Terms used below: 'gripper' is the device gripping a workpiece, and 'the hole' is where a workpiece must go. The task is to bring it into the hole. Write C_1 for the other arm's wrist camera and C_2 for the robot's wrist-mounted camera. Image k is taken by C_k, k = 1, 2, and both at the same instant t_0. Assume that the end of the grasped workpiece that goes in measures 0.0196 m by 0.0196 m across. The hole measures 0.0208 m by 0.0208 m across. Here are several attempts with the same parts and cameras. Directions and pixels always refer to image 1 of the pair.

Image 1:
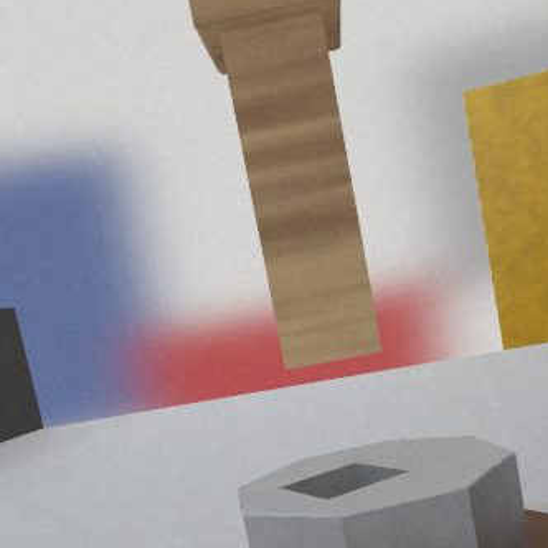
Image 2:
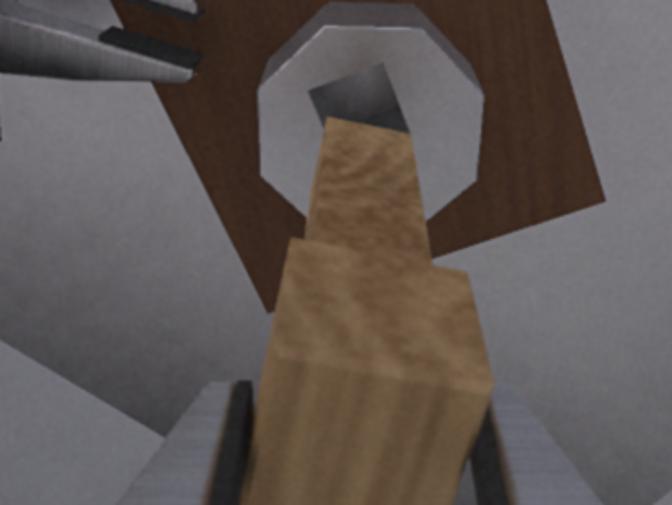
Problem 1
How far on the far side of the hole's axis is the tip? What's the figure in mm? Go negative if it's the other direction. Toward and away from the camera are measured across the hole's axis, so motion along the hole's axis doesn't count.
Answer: 0.6
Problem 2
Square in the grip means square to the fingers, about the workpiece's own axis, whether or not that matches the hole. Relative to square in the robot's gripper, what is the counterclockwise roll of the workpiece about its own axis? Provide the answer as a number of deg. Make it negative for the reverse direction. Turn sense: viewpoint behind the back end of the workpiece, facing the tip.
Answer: -12
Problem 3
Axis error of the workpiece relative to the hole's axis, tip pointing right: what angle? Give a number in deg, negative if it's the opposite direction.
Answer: 0
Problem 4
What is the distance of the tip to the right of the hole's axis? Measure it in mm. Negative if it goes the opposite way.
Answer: 3.2
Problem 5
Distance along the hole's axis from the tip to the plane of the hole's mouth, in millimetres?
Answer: 26.3 mm

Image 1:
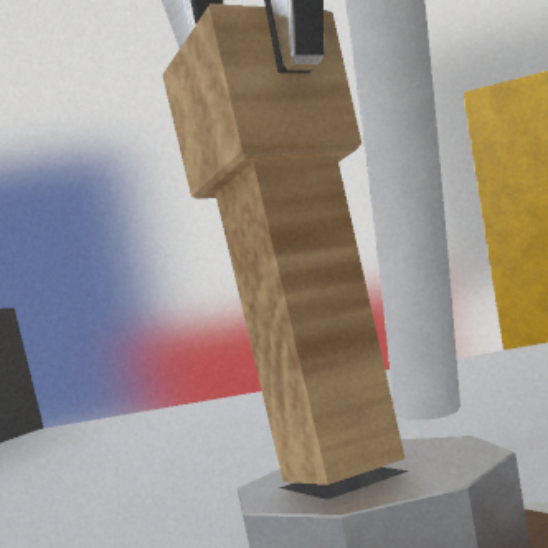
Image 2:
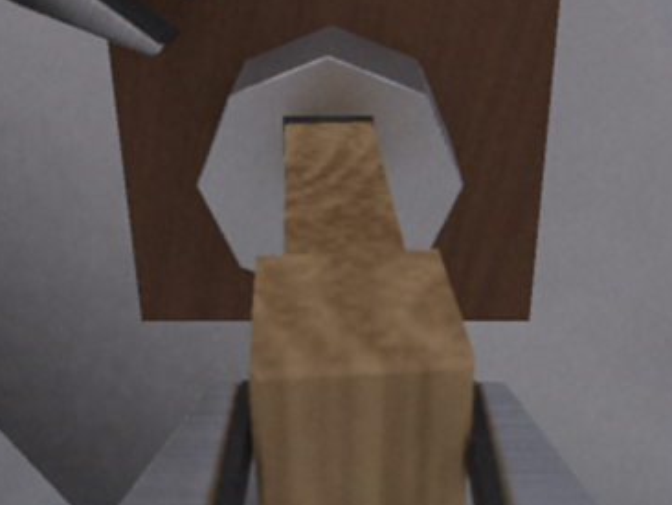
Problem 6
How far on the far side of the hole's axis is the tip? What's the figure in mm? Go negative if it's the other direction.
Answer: 0.3
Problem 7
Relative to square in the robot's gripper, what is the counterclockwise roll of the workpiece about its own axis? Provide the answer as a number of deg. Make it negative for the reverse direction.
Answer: 0
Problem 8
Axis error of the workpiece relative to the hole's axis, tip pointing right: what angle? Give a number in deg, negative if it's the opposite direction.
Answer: 2
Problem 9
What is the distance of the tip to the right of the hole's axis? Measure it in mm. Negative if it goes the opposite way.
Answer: 0.4
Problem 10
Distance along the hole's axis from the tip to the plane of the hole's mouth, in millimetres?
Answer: 1.8 mm
